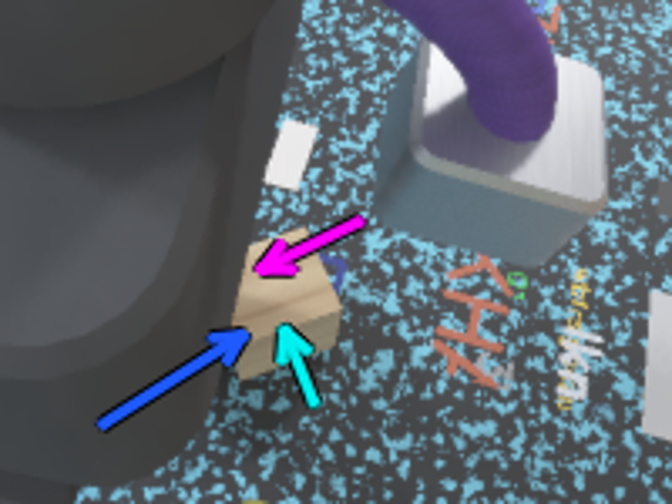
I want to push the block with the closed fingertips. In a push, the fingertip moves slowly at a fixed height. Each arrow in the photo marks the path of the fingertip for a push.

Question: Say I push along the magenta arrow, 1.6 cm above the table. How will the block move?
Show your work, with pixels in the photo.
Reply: The push goes from (359, 221) to (262, 268).
In the photo, it goes mostly left.
The center of mass is at (272, 304).
The push's line passes above the center of mass.
Pushing left, above the center of mass, turns it counterclockwise.
Answer: It slides, and turns counterclockwise by about 50° (seen from above).
